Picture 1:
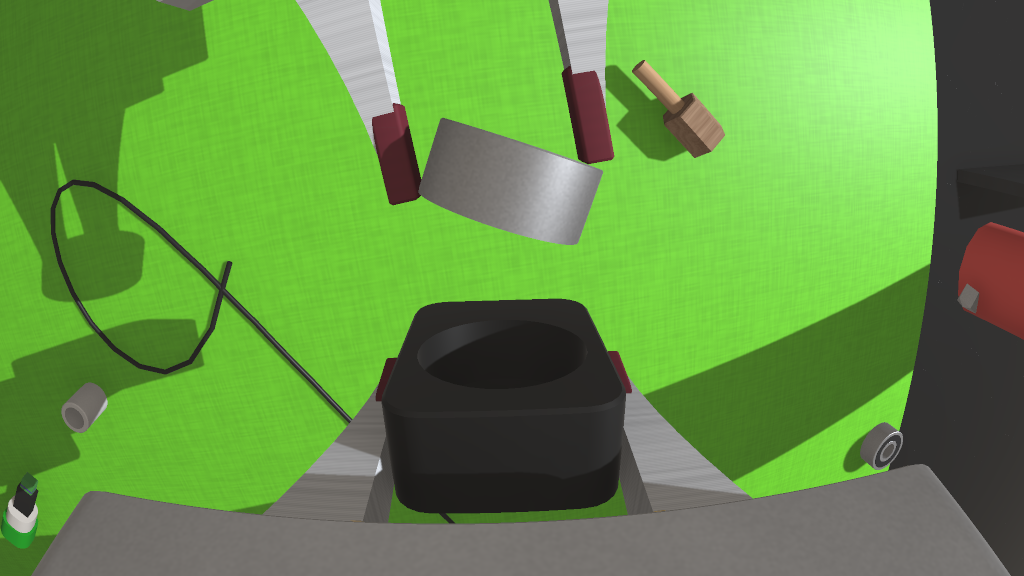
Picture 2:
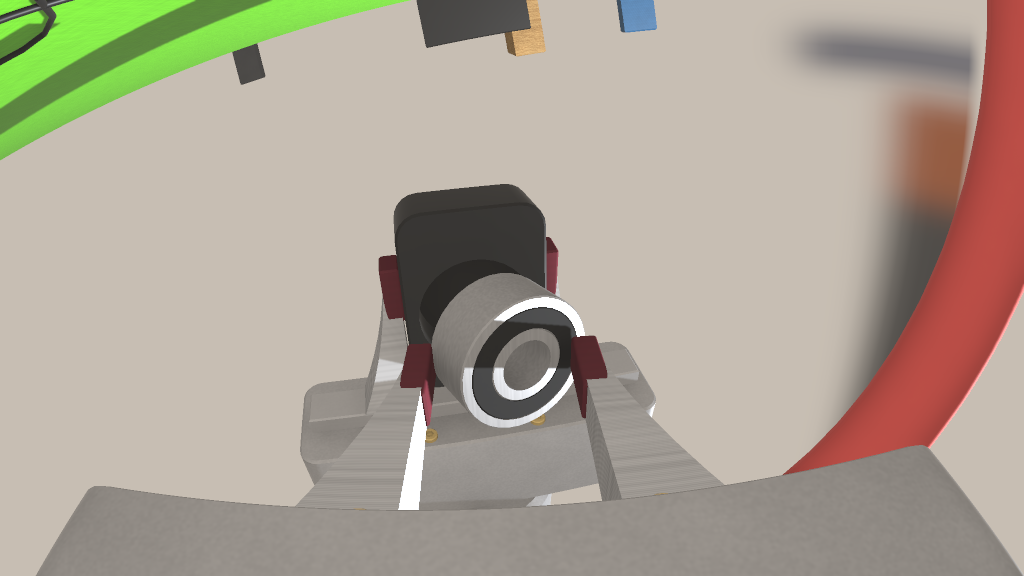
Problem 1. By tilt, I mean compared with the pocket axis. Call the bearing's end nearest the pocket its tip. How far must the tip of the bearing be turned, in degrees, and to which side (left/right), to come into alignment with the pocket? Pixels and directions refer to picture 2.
19.1 degrees, right
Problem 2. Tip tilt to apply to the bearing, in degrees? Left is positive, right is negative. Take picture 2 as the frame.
-19.1°
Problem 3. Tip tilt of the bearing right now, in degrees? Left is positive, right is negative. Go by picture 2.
+19.1°
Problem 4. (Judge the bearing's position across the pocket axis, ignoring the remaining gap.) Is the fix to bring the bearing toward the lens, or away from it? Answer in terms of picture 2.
Away from the lens, 6.1 mm.
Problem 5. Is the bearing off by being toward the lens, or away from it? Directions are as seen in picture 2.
Toward the lens, 6.1 mm.
